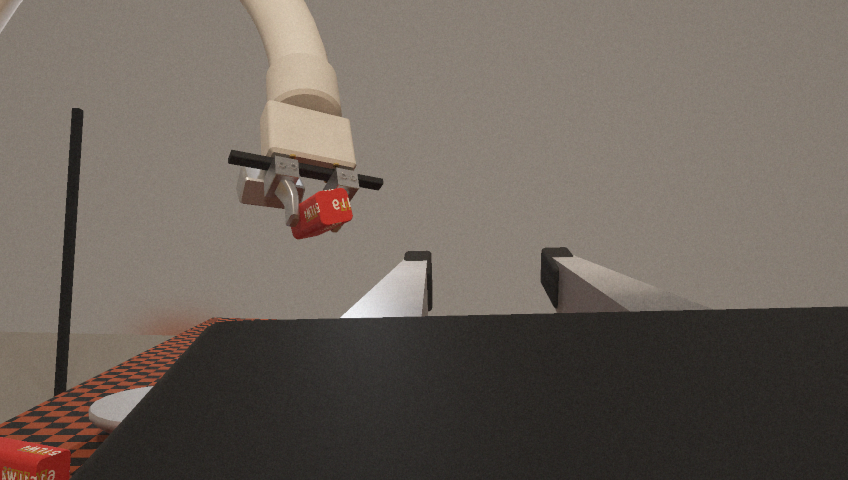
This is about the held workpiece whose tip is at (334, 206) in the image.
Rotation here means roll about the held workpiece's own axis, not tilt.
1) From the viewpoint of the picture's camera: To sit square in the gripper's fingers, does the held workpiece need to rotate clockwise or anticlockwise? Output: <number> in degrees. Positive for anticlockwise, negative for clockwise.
-18

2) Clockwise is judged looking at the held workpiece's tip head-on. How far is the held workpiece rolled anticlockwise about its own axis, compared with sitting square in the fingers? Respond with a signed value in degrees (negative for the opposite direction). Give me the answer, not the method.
+18

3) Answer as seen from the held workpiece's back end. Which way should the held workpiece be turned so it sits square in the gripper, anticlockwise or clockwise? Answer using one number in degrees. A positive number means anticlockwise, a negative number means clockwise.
+18

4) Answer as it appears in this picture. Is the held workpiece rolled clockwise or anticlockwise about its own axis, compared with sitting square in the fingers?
anticlockwise
